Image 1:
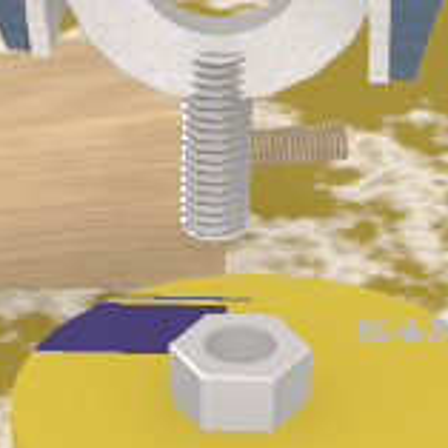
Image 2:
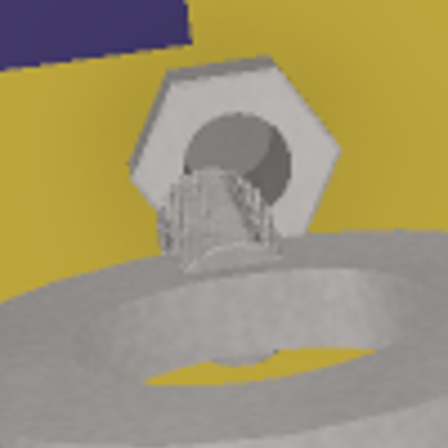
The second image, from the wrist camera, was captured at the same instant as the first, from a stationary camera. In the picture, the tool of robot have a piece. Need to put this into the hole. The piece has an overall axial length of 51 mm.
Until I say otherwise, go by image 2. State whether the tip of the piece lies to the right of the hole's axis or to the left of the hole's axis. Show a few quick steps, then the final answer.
Tip at (211, 220), hole at (237, 166)
Gap along the axis ≈ 15.9 mm
Pushed straight in, it lands at (197, 175)
Its miss has a component of 40.2 px left
Scale that way ≈ 12.59 px/mm
Offset = 40.2 / 12.59 = 3.2 mm
Answer: left
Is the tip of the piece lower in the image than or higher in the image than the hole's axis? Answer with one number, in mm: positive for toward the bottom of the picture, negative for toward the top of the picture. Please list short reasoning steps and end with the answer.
Tip at (211, 220), hole at (237, 166)
Gap along the axis ≈ 15.9 mm
Pushed straight in, it lands at (197, 175)
Its miss has a component of 8.9 px toward the bottom of the picture
Scale that way ≈ 12.27 px/mm
Offset = 8.9 / 12.27 = 0.7 mm
Answer: 0.7
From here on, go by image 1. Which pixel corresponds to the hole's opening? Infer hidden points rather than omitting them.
(239, 344)
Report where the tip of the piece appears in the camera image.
(215, 225)
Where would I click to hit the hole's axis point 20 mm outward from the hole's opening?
(244, 192)
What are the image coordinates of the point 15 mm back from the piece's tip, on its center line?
(217, 104)
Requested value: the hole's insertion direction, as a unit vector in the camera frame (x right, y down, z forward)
[0.03, 0.77, 0.64]
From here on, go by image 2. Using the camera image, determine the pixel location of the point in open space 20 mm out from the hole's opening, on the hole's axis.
(262, 222)
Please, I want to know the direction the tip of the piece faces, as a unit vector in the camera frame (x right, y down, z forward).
[-0.03, 0.02, 1.00]
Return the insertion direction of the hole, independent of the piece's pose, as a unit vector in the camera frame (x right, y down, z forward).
[-0.04, 0.02, 1.00]
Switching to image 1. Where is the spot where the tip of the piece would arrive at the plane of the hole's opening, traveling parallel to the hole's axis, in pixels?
(212, 344)
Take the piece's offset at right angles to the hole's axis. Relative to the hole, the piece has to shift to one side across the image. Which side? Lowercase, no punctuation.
right
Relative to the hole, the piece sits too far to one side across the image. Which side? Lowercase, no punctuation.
left
